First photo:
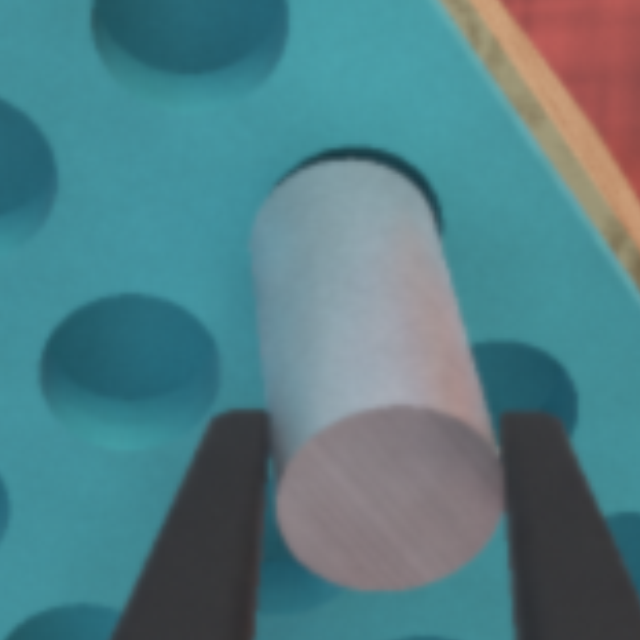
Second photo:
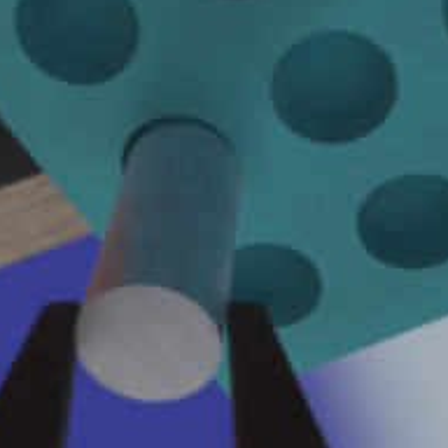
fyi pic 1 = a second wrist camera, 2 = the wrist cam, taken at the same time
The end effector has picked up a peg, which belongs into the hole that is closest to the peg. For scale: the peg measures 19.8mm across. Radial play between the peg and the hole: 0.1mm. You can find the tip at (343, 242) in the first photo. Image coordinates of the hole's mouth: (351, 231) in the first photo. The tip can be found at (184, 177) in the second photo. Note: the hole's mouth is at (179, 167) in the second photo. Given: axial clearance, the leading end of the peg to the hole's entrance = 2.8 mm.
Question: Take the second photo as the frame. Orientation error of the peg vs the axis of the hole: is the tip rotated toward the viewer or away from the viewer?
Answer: away

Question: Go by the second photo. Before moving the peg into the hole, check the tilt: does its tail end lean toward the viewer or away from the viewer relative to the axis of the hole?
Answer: toward

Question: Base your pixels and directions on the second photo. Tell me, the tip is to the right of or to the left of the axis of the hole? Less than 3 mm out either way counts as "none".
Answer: none

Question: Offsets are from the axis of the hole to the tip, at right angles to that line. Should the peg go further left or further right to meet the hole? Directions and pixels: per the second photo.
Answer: left

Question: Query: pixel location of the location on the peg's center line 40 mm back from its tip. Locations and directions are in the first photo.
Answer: (385, 465)

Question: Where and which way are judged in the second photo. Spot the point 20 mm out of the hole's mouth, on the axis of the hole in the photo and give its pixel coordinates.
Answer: (164, 235)

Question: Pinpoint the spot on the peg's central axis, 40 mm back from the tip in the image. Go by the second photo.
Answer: (152, 322)

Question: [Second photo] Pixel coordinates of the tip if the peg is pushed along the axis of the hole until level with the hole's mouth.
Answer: (186, 168)

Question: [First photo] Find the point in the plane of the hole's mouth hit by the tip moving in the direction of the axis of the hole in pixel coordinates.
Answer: (340, 231)

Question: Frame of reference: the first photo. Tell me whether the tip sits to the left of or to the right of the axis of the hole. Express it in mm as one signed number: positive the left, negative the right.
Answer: 1.1

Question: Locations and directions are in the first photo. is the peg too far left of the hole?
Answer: yes
